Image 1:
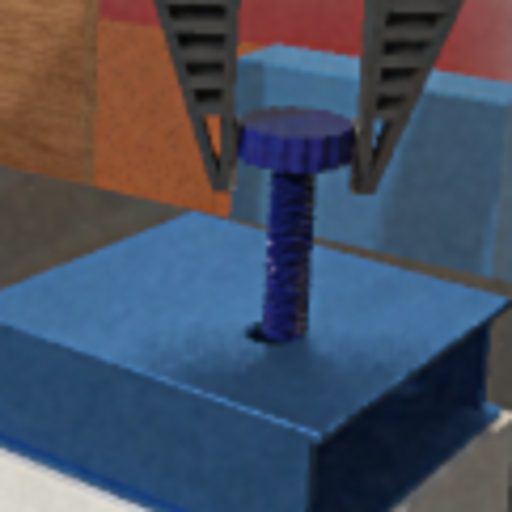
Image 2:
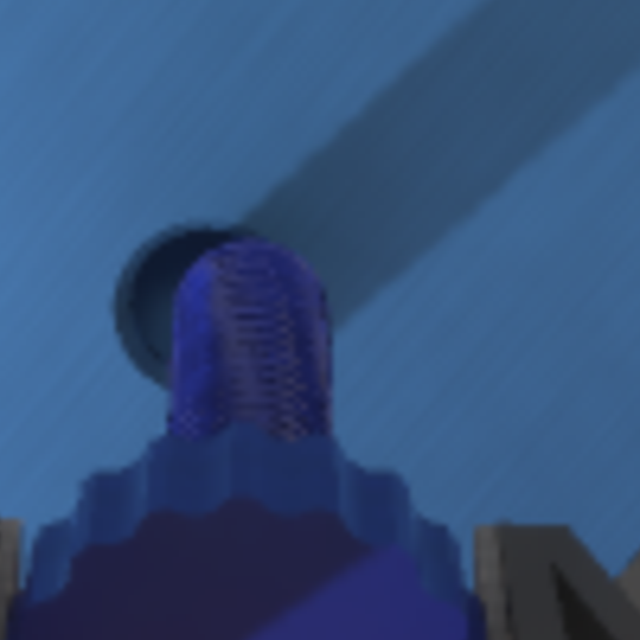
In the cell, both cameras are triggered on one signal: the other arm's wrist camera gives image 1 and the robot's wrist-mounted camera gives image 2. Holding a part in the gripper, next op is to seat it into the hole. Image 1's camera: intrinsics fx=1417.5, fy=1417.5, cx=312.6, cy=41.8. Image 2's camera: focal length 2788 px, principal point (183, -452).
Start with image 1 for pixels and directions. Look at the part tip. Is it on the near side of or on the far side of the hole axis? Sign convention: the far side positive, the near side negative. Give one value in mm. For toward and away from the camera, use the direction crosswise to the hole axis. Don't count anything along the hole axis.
0.5
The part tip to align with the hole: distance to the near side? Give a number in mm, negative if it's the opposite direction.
0.5
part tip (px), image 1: (284, 331)
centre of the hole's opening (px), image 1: (271, 332)
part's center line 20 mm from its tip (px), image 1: (289, 242)
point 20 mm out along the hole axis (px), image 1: (276, 242)
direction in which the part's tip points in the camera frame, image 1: [-0.05, 0.98, 0.21]
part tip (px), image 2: (252, 308)
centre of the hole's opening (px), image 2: (208, 310)
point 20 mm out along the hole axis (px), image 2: (200, 463)
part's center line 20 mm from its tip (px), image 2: (249, 462)
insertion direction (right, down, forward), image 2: [0.03, -0.17, 0.99]
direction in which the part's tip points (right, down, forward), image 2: [0.03, -0.17, 0.99]
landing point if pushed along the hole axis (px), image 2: (252, 307)
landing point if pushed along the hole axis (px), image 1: (284, 332)
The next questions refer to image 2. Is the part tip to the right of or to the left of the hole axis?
right
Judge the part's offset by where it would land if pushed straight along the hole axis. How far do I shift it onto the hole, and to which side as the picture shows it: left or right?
2.8 mm to the left
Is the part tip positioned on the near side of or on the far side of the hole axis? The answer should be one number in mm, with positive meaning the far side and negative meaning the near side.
-0.3
